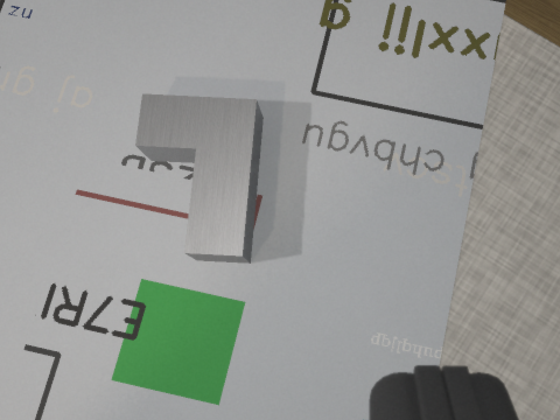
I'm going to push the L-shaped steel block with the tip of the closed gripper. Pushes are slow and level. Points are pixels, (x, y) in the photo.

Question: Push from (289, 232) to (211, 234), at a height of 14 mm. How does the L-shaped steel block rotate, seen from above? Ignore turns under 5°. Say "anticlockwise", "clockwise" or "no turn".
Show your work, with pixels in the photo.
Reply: In the photo, it goes mostly left.
The center of mass is at (212, 166).
The push's line passes below the center of mass.
Pushing left, below the center of mass, turns it clockwise.
Answer: clockwise
